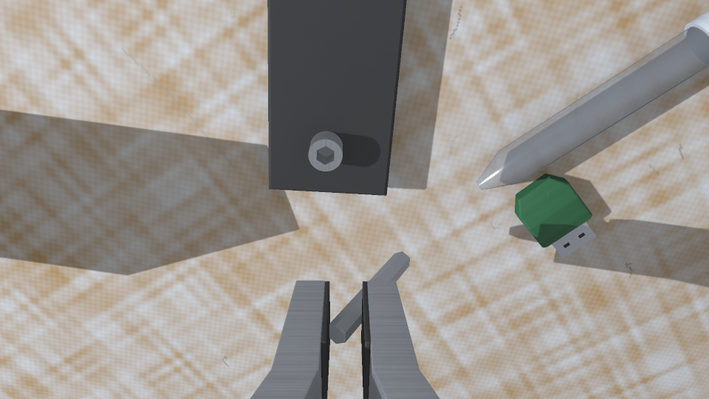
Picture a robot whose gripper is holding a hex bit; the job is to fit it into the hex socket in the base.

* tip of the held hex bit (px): (402, 259)
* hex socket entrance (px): (325, 155)
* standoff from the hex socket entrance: 12.0 mm
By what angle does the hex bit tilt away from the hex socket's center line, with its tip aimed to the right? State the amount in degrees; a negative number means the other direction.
29
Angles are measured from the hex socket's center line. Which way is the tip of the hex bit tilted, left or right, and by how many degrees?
Right, 29 degrees
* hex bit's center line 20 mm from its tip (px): (373, 291)
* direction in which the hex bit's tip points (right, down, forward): [0.47, -0.36, 0.81]
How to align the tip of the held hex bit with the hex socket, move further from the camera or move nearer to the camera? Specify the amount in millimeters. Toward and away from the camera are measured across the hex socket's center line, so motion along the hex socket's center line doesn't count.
31.0 mm nearer
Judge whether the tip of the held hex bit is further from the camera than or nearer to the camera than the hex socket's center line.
further
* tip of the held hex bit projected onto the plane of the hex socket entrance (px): (398, 239)
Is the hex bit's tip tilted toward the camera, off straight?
No.
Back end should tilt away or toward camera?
away
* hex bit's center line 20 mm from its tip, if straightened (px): (409, 298)
